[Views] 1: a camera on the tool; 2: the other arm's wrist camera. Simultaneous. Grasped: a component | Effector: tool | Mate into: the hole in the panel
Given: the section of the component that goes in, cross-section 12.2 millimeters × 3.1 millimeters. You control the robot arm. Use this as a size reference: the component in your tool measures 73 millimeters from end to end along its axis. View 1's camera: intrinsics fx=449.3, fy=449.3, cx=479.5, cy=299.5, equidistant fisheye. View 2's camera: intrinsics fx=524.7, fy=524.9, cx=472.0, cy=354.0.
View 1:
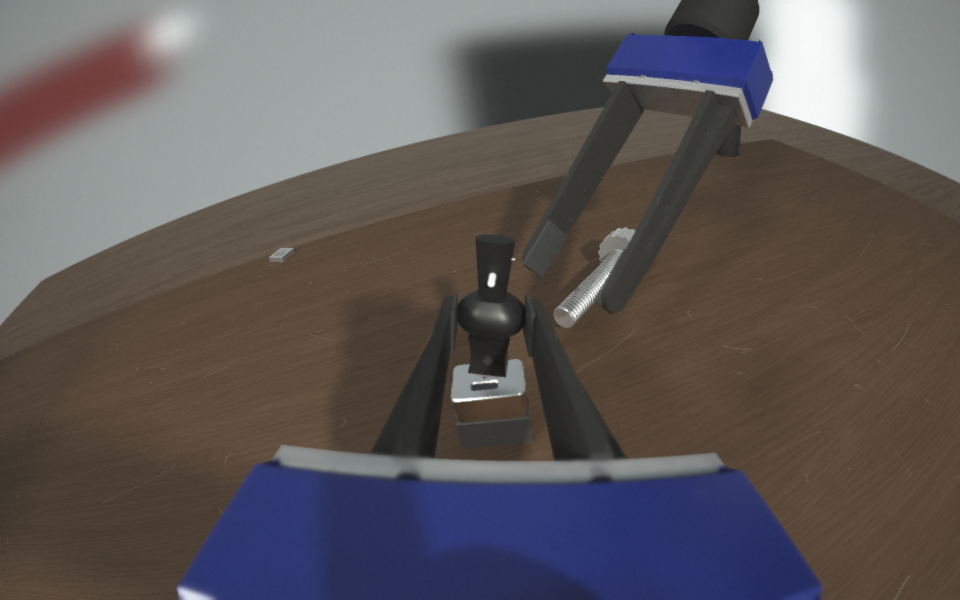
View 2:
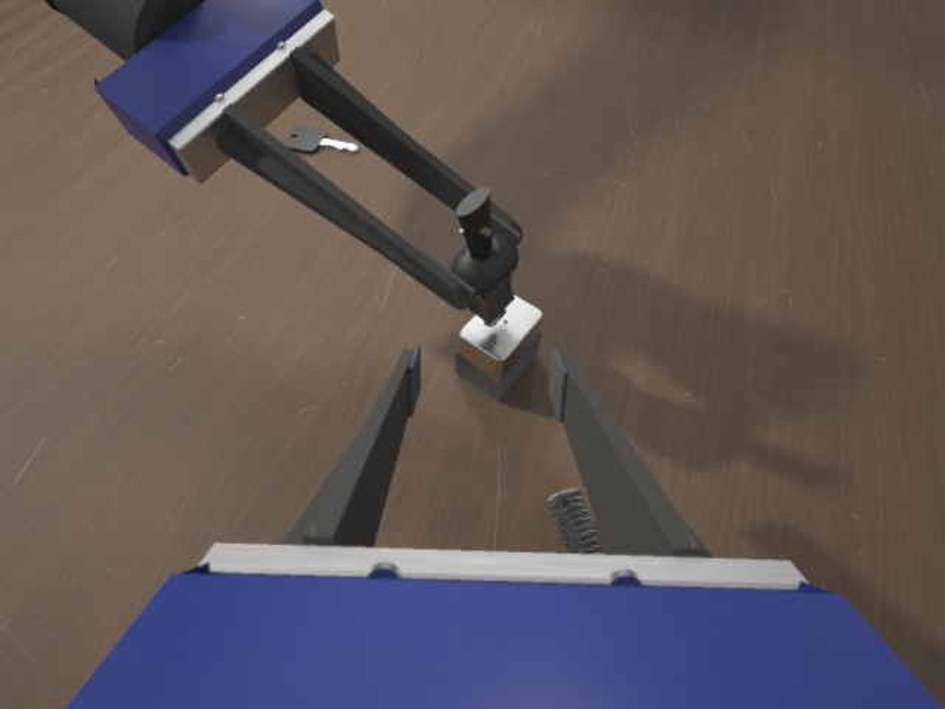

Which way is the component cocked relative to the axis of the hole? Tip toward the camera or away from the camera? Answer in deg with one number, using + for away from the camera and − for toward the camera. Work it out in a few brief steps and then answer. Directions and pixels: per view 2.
If it were straight, the component would be seen about 38° from end-on
It's seen about 31° from end-on
Its top leans 38 - 31 = 7° toward the camera, so its tip points away from the camera
Answer: 7
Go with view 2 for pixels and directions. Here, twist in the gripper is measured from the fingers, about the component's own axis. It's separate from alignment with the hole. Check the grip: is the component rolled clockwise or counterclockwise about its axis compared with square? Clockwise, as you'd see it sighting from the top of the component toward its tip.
clockwise
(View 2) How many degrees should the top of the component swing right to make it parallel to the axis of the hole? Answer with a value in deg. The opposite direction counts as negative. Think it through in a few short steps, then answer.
Tip at (493, 311)
50 mm back along its center line: (480, 244)
If it were straight, that would be at (500, 232)
The difference has a component of 17.9 px left
At about 2.6 px/mm, that's 17.9 / 2.6 = 6.9 mm
Its top leans asin(6.9 / 50) = 8° that way, so its tip points right
Answer: 8
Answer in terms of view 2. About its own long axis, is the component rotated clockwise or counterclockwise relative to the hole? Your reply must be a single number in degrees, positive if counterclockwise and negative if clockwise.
-7
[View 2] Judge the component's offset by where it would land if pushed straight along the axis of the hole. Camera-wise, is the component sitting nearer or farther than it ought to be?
nearer
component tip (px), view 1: (488, 374)
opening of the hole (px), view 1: (484, 385)
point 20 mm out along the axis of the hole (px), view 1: (478, 354)
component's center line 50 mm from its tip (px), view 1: (492, 289)
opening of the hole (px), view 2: (495, 316)
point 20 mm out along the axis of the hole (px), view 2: (498, 289)
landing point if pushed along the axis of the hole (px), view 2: (492, 319)
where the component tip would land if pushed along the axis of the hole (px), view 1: (489, 384)
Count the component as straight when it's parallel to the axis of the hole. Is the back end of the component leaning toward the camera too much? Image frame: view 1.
Yes
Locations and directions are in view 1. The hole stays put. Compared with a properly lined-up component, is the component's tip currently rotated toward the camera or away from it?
The tip is rotated 4° away from the camera.
